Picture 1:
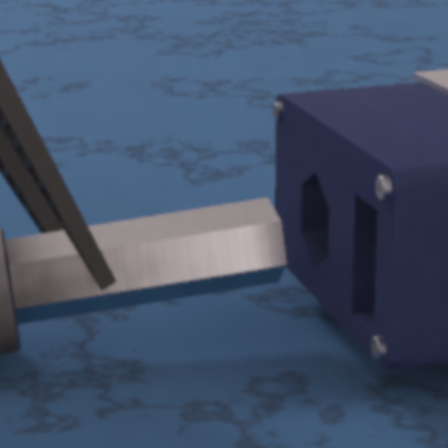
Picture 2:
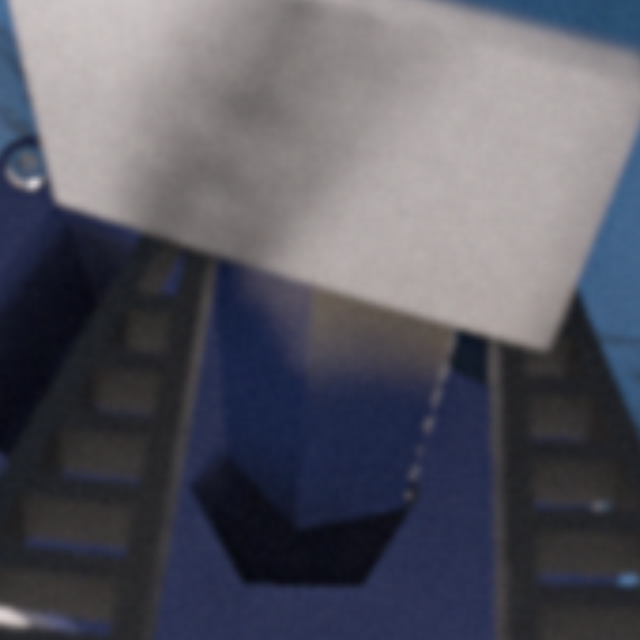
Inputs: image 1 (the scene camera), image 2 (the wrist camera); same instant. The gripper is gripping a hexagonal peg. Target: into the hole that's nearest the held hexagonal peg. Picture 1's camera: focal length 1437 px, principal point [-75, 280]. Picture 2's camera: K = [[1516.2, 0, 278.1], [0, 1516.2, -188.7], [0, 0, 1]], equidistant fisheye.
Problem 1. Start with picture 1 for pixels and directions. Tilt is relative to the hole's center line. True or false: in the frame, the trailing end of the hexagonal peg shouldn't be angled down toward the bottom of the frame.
True
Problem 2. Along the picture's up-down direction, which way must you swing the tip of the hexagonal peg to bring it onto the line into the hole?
Downward
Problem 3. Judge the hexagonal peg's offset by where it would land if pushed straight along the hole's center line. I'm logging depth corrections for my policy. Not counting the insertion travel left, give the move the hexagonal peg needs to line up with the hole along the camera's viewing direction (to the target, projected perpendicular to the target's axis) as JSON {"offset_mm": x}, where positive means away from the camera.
{"offset_mm": -2}
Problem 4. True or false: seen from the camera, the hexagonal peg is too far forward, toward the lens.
False
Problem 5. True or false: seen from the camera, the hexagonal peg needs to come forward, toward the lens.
True
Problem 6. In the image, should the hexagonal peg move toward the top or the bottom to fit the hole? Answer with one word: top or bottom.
top
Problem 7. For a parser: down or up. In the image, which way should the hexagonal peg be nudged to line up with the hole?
up
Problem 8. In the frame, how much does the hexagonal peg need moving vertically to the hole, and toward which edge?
5 mm, toward the top edge
